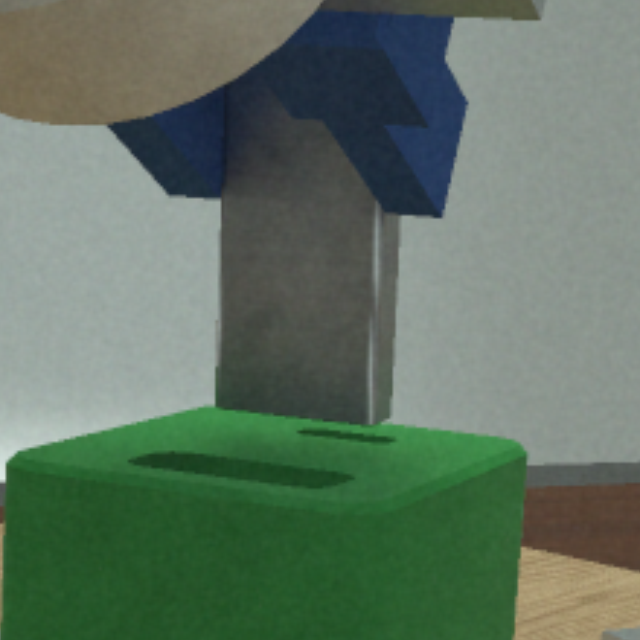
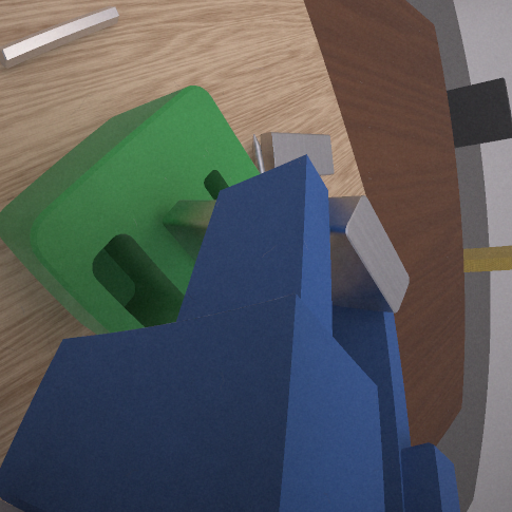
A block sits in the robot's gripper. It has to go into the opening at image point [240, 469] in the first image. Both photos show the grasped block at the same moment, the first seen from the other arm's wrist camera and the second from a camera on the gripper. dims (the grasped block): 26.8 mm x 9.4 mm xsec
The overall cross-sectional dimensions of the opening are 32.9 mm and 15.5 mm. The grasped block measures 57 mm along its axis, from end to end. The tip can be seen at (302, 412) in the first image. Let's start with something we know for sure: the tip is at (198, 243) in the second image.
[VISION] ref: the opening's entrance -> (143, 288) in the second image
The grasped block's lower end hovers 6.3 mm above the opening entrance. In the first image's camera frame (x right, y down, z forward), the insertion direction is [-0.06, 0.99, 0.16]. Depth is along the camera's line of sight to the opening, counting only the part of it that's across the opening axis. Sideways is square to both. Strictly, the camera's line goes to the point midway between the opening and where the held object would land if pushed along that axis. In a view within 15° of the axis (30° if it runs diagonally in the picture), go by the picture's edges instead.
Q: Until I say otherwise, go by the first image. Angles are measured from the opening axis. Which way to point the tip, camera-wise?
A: Toward the camera.

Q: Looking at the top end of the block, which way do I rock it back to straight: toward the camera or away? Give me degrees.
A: Away from the camera, 2°

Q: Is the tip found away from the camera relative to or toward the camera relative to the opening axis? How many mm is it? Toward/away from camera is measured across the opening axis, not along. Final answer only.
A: 17.5 mm away

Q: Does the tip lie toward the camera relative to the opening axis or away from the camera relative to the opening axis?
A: away

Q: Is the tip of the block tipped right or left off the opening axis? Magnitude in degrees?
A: 1° right

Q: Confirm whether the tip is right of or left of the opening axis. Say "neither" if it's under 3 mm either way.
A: right

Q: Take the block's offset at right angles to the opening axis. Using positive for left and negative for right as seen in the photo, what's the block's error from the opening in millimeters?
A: -8.8 mm
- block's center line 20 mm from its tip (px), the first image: (307, 284)
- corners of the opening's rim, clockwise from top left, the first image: (116, 462), (165, 449), (364, 475), (322, 490)
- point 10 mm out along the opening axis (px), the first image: (244, 401)
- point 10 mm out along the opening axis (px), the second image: (162, 294)
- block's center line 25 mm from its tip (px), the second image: (260, 250)
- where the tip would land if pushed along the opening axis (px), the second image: (185, 241)
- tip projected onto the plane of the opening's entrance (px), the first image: (300, 452)
